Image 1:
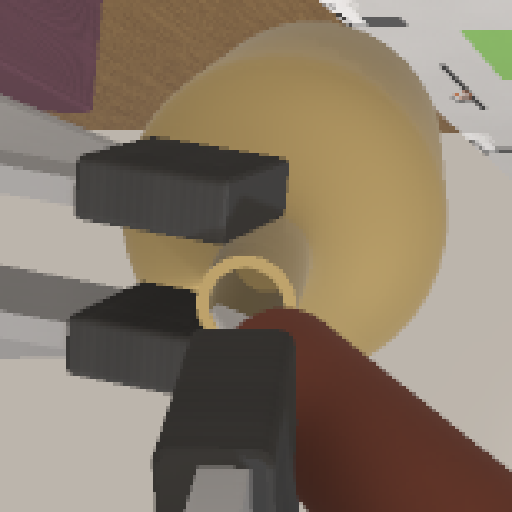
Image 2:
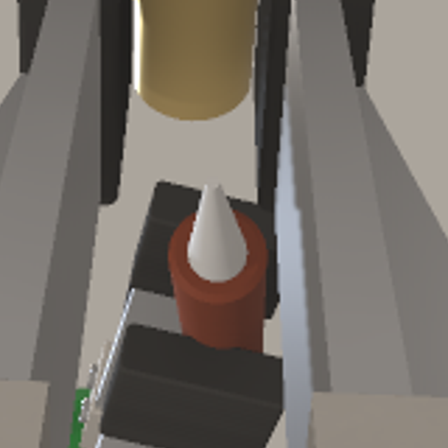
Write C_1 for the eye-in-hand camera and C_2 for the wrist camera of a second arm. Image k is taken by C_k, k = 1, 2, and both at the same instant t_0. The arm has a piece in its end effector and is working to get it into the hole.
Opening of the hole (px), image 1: x=246, y=304
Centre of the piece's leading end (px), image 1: x=218, y=311
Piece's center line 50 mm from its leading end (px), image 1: x=334, y=426
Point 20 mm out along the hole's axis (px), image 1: x=228, y=343
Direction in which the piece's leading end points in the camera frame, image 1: [-0.30, -0.32, 0.90]
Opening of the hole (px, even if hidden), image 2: x=192, y=76
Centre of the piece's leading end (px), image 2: x=212, y=182
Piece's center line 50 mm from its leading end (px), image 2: x=220, y=291
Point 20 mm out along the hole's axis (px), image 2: x=188, y=187
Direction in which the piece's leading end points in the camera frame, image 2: [-0.03, -0.46, -0.89]
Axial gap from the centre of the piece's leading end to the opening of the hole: 16.3 mm
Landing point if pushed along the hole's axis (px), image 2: x=218, y=90
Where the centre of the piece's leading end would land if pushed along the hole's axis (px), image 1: x=233, y=281
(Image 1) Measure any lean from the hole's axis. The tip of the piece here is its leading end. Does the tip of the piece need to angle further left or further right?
Further right
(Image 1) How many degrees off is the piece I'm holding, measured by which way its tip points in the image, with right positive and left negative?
-19°
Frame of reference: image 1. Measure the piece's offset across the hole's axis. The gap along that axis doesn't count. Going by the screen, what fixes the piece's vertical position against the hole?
Bring it lower
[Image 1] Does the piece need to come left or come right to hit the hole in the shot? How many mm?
Right, 1.6 mm
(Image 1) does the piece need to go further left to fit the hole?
no
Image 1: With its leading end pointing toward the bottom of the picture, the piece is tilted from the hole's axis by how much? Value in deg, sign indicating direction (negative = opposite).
1
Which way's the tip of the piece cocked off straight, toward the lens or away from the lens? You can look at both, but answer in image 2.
Toward
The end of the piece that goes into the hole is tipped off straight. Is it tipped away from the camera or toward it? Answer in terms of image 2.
toward
